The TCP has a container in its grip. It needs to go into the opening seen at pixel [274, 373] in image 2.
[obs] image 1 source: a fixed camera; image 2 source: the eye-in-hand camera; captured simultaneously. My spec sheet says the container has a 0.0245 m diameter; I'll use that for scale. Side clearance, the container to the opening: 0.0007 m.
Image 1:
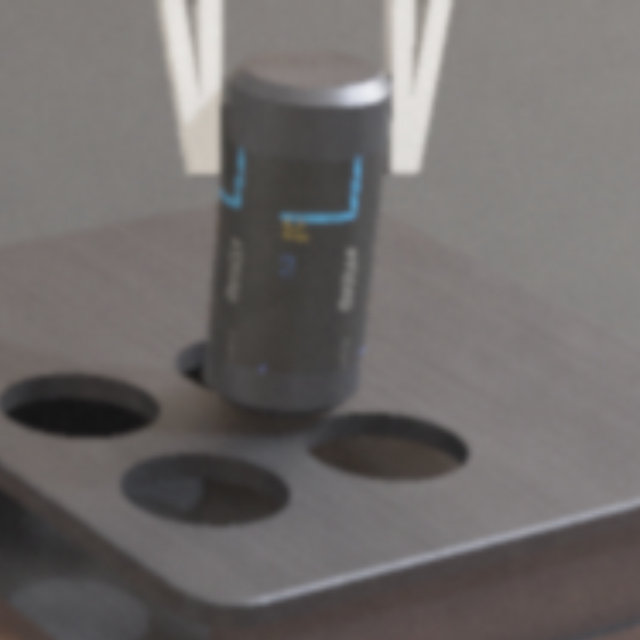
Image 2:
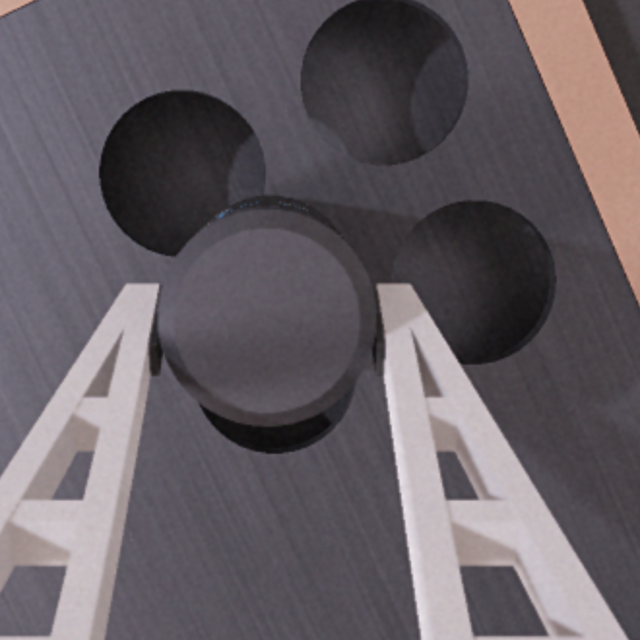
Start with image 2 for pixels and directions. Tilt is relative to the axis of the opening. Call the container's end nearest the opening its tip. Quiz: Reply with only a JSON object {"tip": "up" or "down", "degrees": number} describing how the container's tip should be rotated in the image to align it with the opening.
{"tip": "down", "degrees": 1.6}

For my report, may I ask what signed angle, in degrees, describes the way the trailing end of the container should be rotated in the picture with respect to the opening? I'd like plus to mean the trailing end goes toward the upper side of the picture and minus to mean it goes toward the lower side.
+1.6°

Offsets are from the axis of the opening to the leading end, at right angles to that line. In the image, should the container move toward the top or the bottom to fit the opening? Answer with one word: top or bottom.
bottom

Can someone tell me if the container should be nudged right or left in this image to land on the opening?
It should be nudged right.

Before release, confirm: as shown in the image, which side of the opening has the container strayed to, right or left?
Left
